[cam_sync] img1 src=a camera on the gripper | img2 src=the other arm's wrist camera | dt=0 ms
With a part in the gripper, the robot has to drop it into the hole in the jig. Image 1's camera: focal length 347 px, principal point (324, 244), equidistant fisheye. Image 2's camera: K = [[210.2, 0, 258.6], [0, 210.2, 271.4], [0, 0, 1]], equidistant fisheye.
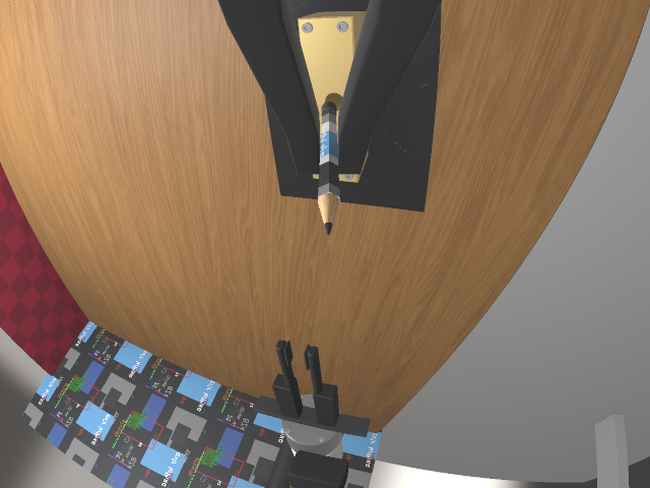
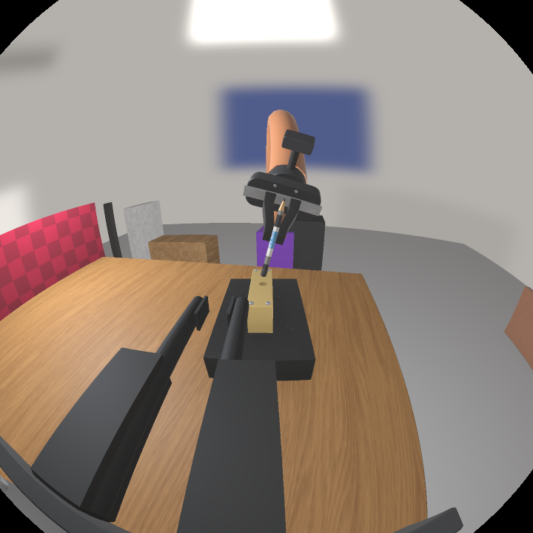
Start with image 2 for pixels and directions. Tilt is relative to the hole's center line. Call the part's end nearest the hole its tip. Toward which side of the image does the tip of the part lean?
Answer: Left
